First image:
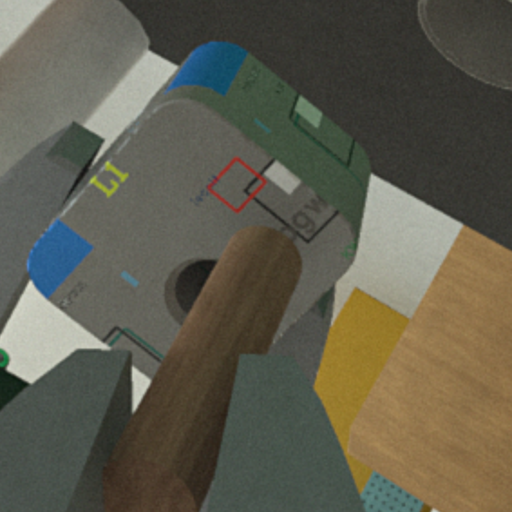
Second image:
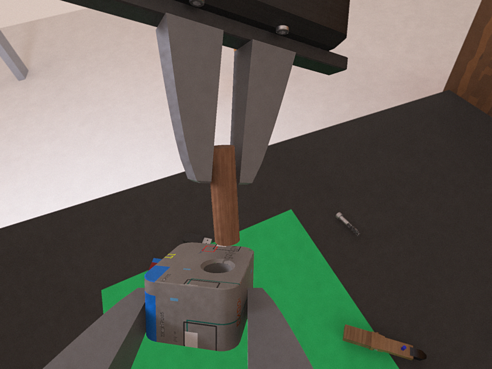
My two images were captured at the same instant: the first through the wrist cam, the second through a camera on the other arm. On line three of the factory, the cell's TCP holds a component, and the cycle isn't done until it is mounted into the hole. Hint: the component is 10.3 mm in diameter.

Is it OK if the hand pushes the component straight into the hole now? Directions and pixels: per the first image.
Not yet. Tilt the component's rear end 5° right and 6° toward the camera, pivoting on its tip. Shift the component 5.1 mm left and 12.3 mm away from the camera. Then push it straight in.

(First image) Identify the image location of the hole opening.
(209, 297)

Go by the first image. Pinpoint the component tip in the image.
(264, 259)

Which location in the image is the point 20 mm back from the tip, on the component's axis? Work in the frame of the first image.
(212, 365)

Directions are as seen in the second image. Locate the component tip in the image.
(227, 240)

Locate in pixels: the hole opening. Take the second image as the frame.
(217, 265)

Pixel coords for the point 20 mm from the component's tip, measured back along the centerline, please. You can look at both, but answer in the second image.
(224, 194)

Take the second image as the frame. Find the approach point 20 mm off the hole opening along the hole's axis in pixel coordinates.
(218, 213)

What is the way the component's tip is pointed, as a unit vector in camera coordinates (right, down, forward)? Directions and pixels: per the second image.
[0.05, 0.96, 0.26]

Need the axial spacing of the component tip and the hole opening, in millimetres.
5.5 mm

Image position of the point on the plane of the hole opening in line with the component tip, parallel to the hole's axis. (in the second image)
(227, 252)

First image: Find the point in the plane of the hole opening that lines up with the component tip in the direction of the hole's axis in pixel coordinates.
(271, 237)

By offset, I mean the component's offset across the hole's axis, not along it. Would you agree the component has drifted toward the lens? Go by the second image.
No
